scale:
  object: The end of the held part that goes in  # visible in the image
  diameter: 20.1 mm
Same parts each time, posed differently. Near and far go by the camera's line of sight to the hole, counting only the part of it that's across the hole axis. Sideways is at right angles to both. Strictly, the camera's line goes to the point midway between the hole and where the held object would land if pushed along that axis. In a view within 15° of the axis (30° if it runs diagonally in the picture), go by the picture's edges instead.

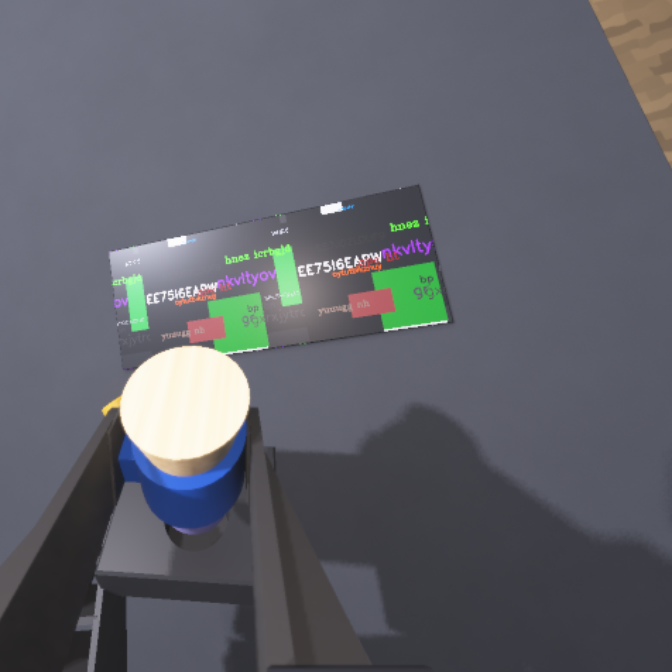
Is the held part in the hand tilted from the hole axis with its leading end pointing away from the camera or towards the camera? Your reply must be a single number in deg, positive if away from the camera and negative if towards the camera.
2.3
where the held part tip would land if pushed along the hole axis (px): (199, 524)

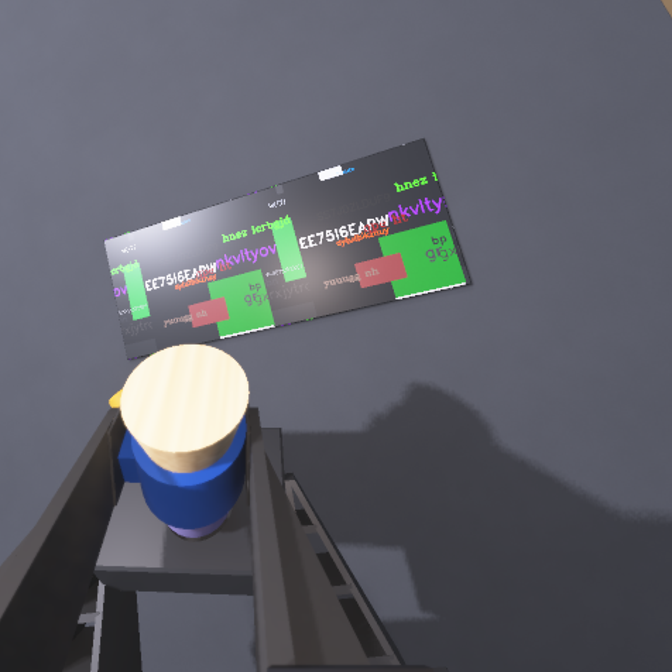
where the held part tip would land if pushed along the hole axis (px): (200, 508)

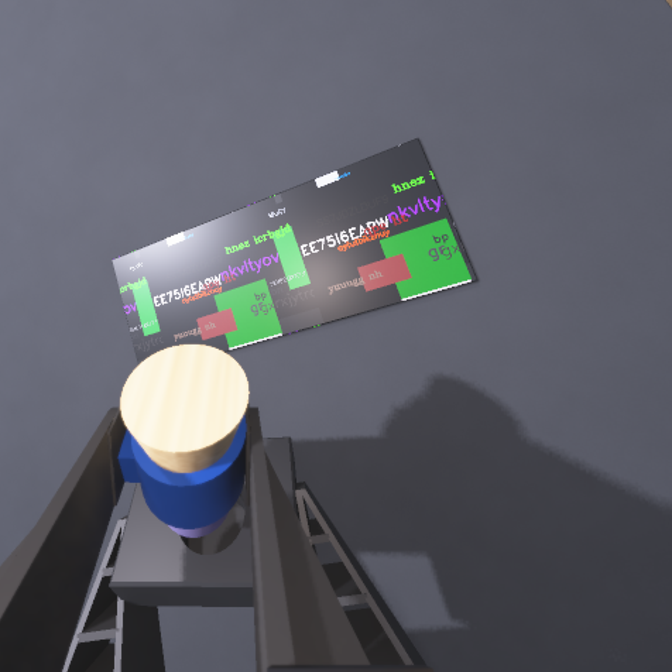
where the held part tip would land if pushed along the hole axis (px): (205, 517)

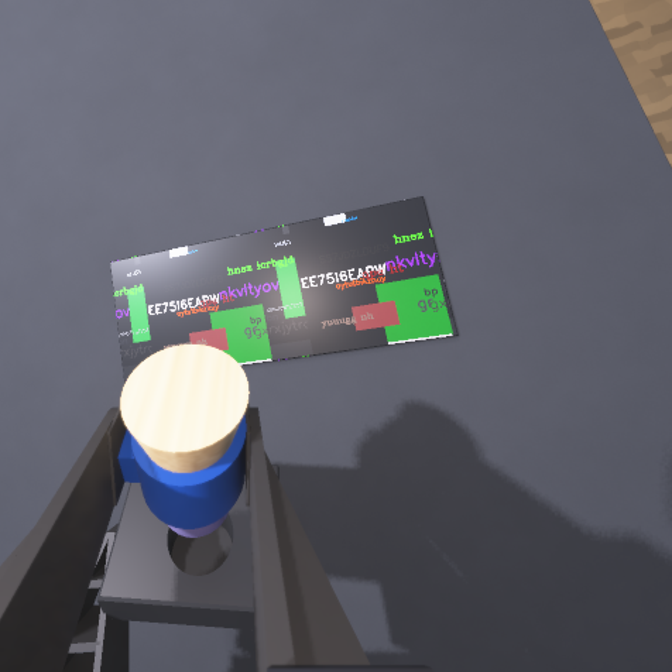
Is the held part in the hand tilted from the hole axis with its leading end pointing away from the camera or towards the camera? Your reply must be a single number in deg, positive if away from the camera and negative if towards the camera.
0.0
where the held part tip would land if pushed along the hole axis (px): (200, 534)

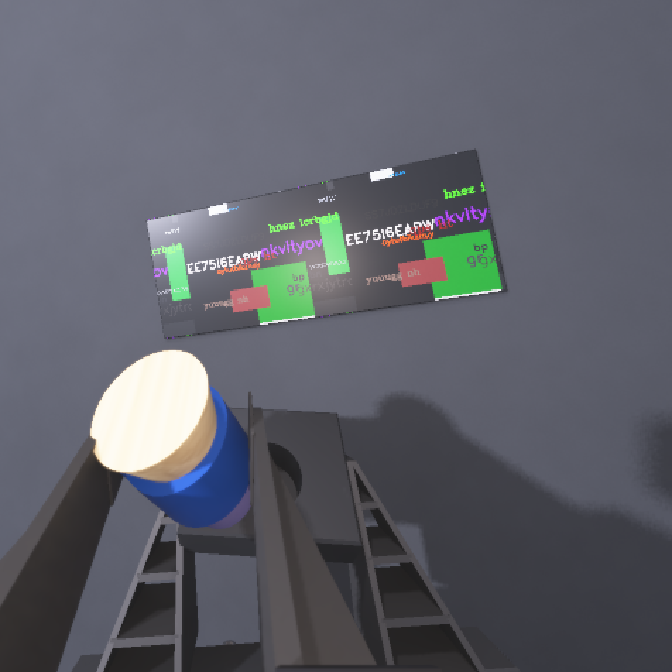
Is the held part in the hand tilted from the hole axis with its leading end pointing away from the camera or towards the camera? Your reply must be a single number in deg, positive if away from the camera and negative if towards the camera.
2.5
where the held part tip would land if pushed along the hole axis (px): (225, 504)

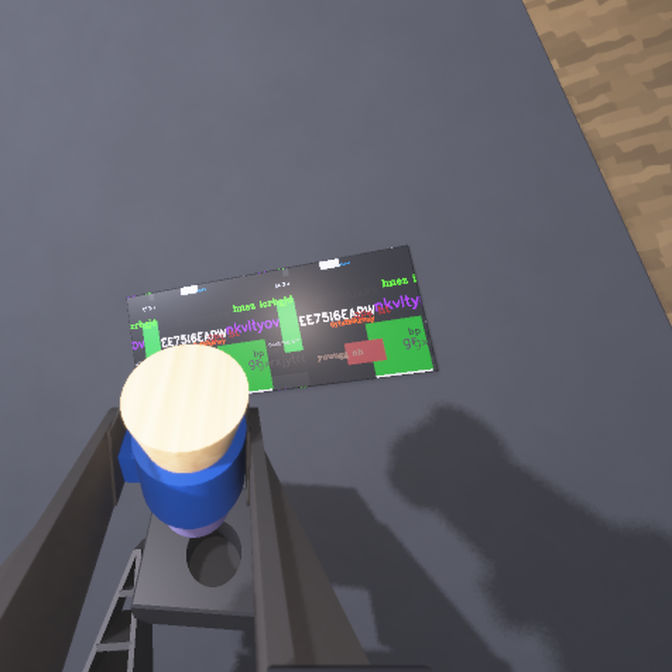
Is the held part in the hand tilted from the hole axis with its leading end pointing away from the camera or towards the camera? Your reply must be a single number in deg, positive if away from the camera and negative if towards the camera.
0.0
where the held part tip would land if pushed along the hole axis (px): (204, 574)

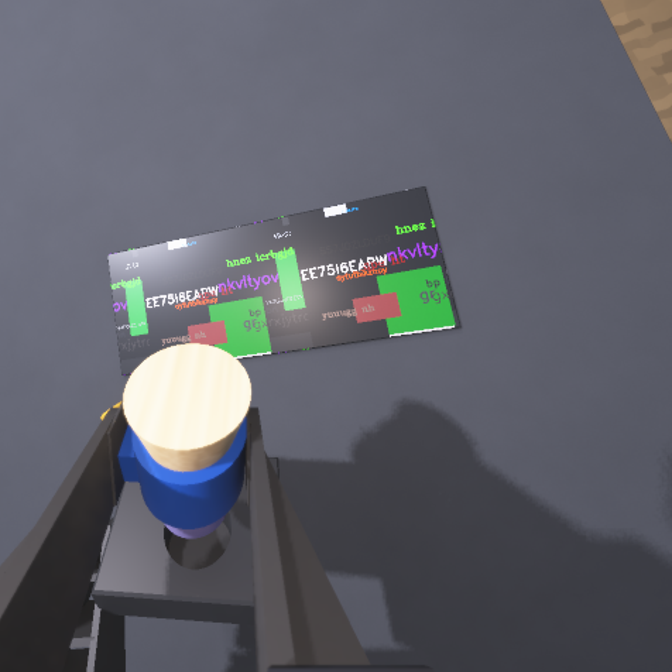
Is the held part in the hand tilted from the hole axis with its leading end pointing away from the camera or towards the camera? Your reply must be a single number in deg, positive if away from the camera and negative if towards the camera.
-0.5
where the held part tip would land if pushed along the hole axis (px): (197, 527)

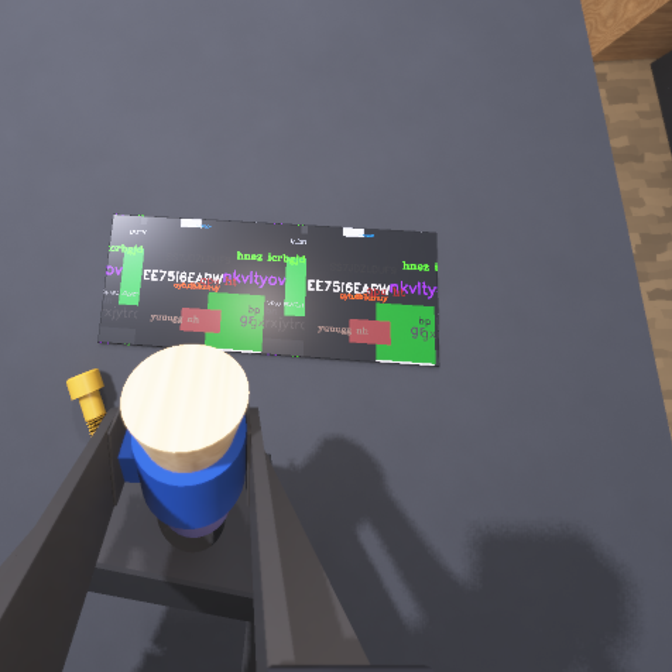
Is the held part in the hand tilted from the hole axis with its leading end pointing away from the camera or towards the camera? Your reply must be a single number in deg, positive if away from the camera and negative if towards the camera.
8.1
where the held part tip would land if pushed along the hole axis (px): (190, 510)
